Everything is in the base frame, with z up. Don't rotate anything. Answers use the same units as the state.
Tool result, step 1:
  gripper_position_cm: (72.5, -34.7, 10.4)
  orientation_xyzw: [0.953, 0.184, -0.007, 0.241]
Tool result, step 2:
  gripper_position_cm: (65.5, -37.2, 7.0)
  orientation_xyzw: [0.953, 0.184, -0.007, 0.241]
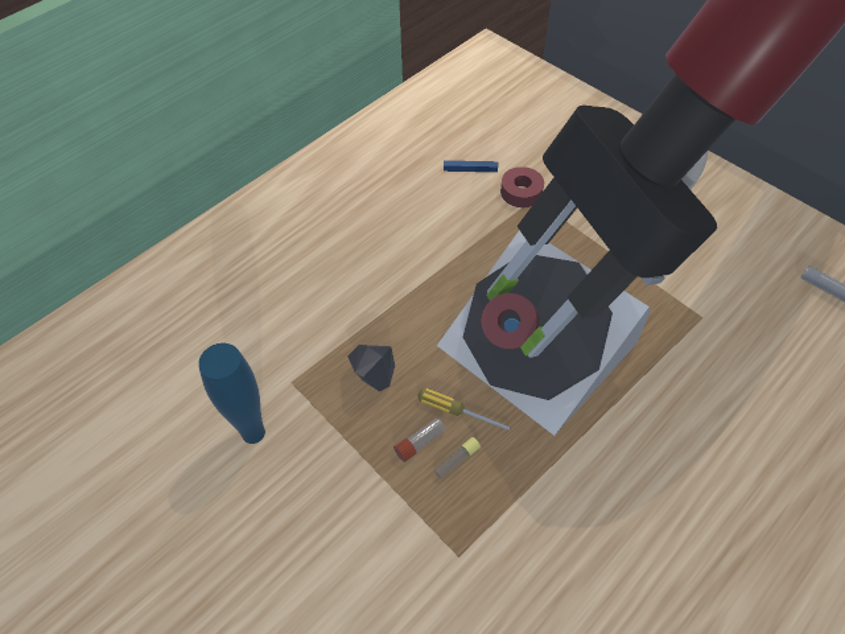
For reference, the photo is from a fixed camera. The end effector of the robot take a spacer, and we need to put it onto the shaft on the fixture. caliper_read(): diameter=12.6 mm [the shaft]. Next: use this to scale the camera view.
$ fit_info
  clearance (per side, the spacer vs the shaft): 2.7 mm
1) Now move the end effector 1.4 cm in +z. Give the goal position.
(65.5, -37.2, 8.4)
